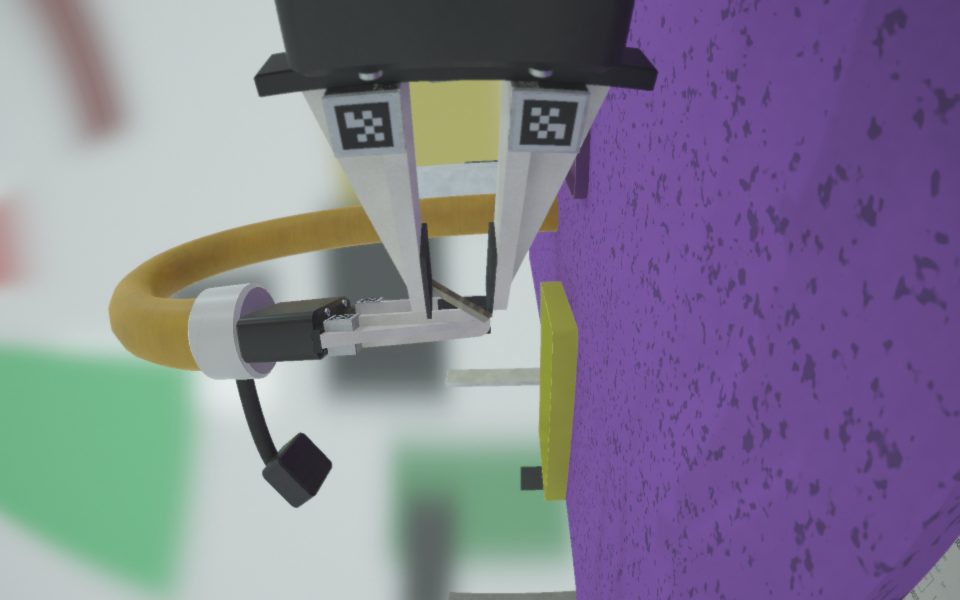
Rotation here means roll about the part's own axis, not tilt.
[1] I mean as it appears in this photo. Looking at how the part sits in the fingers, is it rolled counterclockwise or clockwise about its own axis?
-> clockwise
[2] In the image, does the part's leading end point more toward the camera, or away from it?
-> away
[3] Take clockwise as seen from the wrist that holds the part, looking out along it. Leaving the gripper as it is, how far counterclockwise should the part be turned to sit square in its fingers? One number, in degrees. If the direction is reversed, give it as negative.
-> 31
